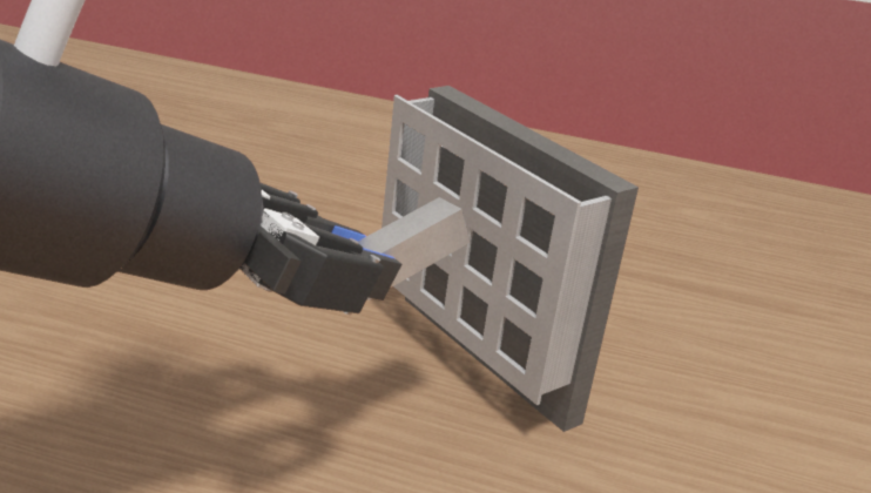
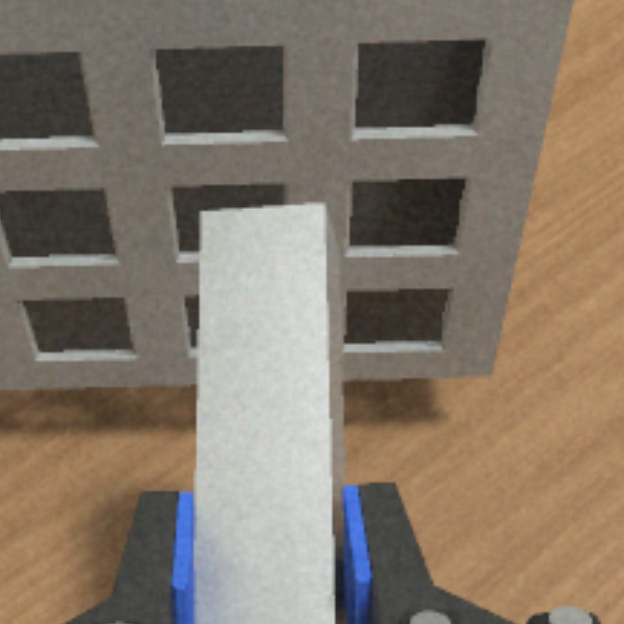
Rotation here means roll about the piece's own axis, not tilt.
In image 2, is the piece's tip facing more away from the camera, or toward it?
Away
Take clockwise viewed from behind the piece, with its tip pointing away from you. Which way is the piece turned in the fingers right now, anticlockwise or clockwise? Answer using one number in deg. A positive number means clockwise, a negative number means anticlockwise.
-9
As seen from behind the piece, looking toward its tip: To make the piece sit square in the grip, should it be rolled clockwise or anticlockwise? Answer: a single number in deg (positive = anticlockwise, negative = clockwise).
-9
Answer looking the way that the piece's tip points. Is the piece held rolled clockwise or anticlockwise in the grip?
Anticlockwise
